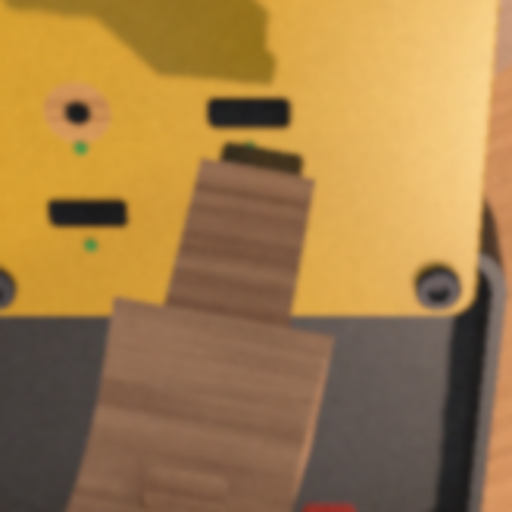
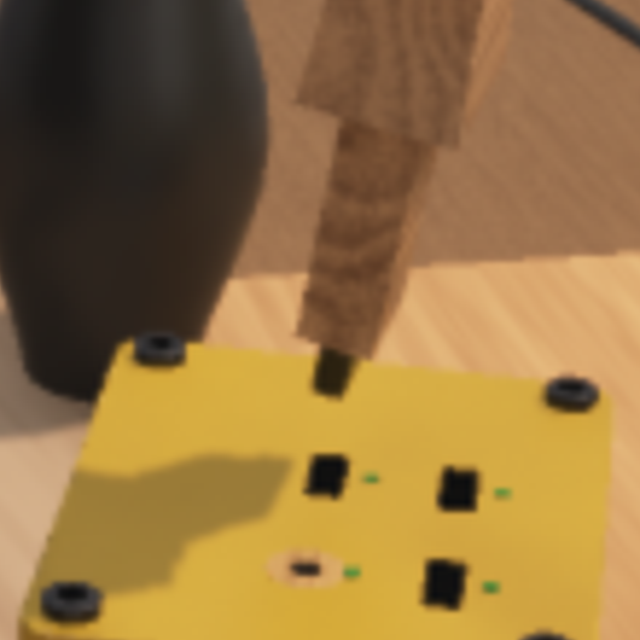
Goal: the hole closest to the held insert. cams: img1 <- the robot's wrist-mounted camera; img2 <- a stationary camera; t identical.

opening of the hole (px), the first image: (249, 113)
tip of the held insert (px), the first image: (262, 159)
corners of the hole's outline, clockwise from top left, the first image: (205, 96), (291, 96), (291, 129), (207, 129)
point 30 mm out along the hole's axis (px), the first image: (242, 233)
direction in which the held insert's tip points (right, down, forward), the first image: [0.12, -0.75, 0.65]
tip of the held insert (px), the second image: (336, 374)
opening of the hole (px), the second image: (327, 475)
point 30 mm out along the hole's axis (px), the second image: (344, 242)
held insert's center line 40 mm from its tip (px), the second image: (402, 78)
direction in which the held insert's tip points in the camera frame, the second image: [-0.19, 0.83, 0.52]
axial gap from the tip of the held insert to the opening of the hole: 12.2 mm
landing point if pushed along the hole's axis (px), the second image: (329, 467)
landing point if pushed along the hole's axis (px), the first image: (264, 113)

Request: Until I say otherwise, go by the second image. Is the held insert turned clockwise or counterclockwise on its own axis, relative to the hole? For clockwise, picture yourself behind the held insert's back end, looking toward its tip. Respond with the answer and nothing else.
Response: clockwise

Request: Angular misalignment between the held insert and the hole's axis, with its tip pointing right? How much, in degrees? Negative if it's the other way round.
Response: -7

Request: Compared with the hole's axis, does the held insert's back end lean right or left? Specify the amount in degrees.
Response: right, 7 degrees

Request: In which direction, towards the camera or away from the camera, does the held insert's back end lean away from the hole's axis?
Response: towards

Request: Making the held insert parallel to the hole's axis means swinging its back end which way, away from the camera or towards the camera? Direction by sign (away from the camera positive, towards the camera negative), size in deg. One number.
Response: 7

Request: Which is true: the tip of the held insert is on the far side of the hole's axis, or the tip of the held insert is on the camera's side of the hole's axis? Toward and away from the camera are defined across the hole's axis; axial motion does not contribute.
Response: far side

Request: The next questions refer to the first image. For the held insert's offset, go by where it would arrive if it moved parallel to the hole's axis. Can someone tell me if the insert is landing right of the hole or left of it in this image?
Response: It's landing right of it.

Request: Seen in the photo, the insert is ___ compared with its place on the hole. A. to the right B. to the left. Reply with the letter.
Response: A
